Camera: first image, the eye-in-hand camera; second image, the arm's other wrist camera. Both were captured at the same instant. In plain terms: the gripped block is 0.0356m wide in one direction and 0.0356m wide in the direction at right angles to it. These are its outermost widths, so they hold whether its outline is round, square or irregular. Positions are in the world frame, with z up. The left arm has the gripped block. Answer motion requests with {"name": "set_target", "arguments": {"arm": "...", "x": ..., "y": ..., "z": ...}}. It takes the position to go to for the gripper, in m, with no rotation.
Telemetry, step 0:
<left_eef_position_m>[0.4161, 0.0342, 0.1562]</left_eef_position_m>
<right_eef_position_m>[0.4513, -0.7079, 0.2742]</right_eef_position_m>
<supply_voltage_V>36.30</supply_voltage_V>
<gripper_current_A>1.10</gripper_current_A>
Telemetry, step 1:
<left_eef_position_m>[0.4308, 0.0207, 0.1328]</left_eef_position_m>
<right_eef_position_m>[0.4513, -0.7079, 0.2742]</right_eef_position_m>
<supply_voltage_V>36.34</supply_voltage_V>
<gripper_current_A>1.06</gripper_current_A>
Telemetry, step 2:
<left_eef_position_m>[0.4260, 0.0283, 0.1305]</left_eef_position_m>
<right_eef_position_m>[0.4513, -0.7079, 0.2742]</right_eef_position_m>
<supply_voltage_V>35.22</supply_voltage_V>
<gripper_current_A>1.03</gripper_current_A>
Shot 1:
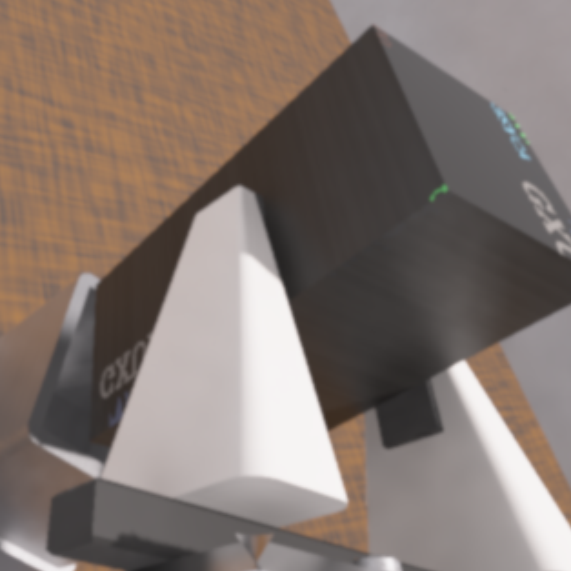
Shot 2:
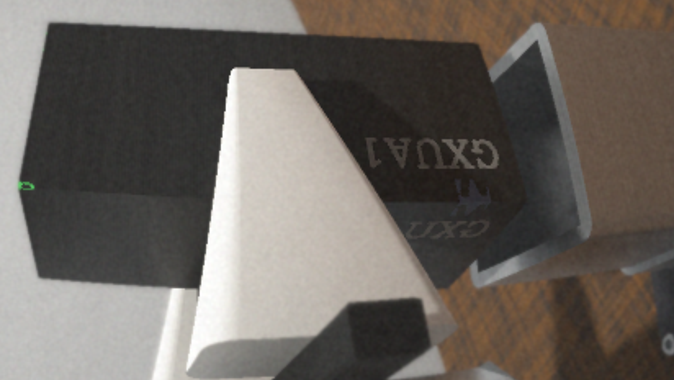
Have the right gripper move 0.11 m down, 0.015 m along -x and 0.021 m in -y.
{"name": "set_target", "arguments": {"arm": "right", "x": 0.4363, "y": -0.7289, "z": 0.1642}}

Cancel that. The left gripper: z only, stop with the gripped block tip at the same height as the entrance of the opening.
{"name": "set_target", "arguments": {"arm": "left", "x": 0.4260, "y": 0.0283, "z": 0.1193}}

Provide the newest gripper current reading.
1.03 A
